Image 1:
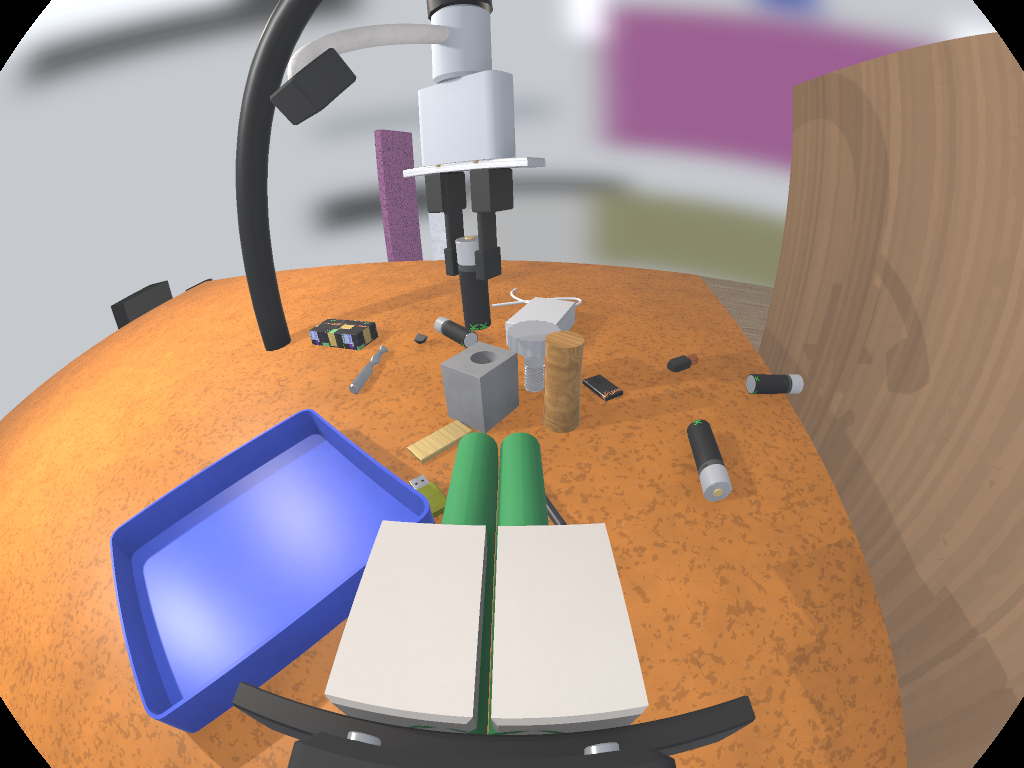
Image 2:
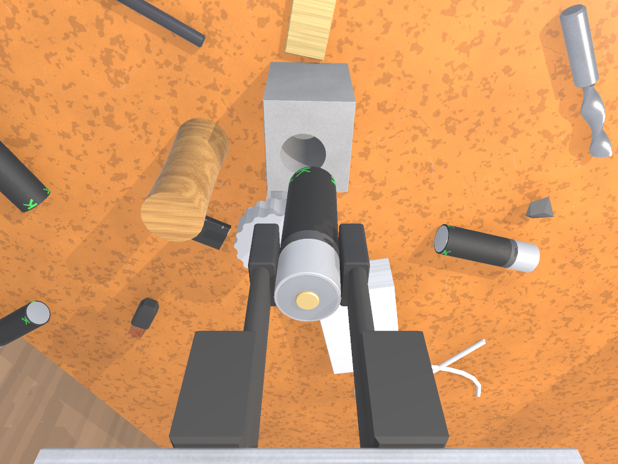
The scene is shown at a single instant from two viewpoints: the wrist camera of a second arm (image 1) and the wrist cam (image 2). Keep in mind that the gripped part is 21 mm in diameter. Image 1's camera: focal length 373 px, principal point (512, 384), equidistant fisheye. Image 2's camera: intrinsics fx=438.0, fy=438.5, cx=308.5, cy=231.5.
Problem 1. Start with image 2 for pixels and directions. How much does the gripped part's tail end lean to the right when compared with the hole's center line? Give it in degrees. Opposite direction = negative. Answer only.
-1.6
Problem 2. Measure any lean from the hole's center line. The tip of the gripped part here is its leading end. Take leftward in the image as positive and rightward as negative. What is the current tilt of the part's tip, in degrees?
-1.6°
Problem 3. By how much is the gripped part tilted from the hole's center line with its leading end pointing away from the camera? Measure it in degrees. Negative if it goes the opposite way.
3.5
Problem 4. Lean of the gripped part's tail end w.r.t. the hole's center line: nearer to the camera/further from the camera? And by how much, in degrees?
Nearer, 3.5 deg
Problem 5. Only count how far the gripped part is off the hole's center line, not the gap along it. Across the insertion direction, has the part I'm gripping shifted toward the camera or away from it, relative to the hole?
It has shifted away from the camera.
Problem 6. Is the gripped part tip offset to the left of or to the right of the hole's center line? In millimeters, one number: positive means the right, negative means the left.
4.3
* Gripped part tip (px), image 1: (477, 324)
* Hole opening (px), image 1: (483, 357)
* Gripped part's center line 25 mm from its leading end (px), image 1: (475, 295)
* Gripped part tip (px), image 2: (312, 187)
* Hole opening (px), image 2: (303, 154)
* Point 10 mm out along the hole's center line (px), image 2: (302, 165)
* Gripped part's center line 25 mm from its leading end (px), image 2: (310, 218)
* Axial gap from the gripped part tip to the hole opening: 27.9 mm
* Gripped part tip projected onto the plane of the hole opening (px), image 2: (312, 156)
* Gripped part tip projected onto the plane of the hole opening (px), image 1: (480, 355)
